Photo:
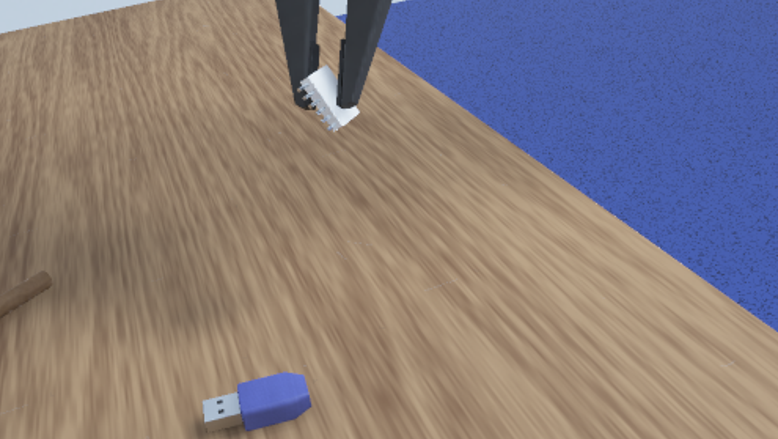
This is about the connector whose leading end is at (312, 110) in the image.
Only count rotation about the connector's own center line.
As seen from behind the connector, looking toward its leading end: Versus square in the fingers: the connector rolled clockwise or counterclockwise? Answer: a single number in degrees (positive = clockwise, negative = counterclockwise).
29.0
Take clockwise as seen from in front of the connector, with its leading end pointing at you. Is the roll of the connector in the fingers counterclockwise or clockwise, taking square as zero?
Counterclockwise
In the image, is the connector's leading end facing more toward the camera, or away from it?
Toward
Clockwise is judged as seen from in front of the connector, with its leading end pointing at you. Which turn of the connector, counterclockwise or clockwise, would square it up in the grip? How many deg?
29.0° clockwise
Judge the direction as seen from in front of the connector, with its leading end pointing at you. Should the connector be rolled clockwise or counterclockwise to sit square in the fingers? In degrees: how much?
29.0° clockwise
